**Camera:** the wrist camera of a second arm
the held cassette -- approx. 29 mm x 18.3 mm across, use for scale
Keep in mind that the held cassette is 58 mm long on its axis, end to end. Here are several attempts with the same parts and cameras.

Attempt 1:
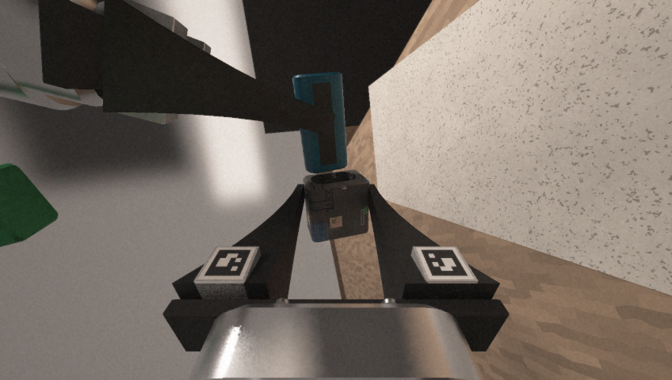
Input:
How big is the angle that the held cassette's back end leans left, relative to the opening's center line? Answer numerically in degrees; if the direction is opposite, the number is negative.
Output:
2.5
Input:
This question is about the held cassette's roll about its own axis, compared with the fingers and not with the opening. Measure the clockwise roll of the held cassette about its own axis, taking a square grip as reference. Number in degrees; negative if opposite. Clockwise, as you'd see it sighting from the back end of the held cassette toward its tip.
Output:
0.0
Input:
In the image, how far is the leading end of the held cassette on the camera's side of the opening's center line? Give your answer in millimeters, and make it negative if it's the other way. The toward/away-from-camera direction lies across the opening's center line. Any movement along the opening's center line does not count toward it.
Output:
-2
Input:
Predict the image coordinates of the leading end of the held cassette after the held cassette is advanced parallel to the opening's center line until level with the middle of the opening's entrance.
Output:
(327, 176)
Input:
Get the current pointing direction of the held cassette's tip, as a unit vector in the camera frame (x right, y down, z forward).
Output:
[0.08, 0.91, 0.41]
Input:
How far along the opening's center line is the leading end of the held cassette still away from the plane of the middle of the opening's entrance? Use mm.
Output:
7 mm

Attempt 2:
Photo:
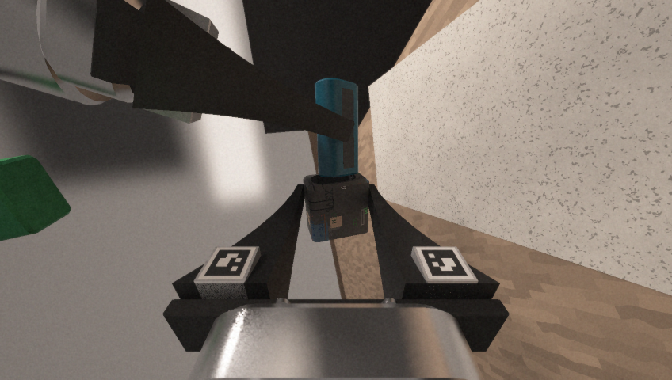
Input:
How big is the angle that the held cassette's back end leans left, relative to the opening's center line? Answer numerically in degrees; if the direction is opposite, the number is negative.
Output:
-1.0
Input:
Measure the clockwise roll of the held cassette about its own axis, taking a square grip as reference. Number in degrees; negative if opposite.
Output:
-30.2
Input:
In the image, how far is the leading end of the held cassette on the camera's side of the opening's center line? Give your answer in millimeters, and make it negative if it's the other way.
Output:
3
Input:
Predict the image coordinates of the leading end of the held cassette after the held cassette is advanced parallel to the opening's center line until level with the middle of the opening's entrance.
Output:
(339, 178)
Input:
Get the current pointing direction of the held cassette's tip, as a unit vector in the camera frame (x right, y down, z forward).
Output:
[0.02, 0.98, 0.18]
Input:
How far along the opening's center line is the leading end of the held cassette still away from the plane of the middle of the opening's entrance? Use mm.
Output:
3 mm

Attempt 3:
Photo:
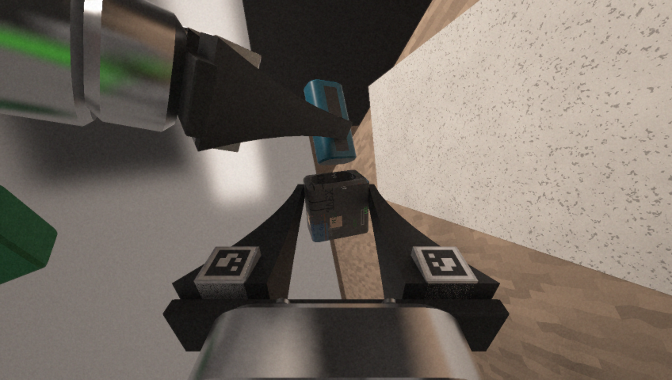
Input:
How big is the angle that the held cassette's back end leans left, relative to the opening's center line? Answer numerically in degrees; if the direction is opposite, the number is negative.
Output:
8.6
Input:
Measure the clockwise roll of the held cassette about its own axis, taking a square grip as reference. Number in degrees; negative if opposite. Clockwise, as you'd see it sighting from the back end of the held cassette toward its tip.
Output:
5.6
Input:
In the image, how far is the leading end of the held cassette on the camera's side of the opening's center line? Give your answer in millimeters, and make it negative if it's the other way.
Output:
-11
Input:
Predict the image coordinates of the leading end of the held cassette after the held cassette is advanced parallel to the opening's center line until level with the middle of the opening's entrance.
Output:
(338, 172)
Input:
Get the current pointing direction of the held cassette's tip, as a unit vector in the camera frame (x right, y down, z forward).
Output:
[0.19, 0.98, -0.10]
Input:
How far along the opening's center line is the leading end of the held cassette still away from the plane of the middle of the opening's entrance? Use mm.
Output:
8 mm

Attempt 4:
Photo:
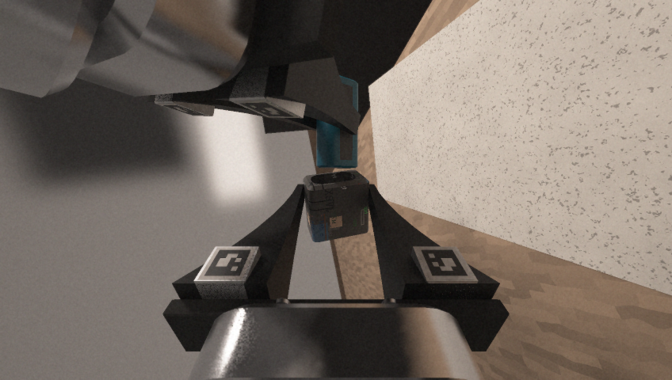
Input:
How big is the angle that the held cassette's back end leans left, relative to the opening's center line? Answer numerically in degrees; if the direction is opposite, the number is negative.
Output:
-2.5
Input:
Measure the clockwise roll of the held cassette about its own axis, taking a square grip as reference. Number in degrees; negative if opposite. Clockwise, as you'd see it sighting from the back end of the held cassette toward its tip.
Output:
19.5
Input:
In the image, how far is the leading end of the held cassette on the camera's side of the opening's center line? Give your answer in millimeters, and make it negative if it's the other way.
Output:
-1
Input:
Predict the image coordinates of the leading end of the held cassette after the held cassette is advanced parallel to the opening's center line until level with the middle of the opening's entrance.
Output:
(337, 176)
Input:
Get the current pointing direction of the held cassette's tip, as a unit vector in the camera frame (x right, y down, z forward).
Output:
[0.00, 1.00, 0.06]
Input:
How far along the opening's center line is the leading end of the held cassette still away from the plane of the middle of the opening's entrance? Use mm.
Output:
6 mm
